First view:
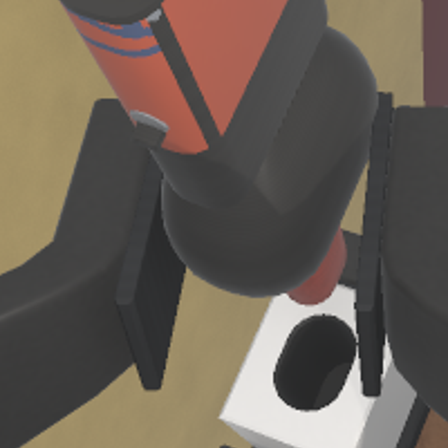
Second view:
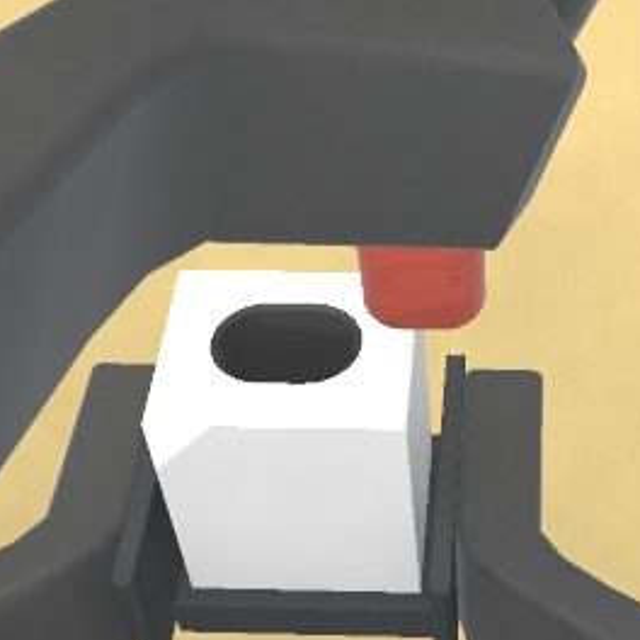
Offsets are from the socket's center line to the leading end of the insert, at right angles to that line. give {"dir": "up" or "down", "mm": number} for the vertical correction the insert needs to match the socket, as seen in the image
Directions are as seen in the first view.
{"dir": "down", "mm": 10.7}

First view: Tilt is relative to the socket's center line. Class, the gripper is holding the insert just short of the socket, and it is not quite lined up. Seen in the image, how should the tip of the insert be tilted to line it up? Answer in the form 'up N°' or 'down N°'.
down 2°

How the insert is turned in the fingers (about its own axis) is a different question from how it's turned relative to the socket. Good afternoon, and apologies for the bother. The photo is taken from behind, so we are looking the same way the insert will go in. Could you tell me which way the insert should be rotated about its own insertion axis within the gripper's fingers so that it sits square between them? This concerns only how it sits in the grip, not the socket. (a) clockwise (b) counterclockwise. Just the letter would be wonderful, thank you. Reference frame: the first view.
b

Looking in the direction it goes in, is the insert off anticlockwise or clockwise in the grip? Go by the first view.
clockwise

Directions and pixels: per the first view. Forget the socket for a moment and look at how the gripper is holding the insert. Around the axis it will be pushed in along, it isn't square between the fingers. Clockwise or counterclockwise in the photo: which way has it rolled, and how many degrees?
clockwise, 19 degrees

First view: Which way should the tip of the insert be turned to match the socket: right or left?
Right
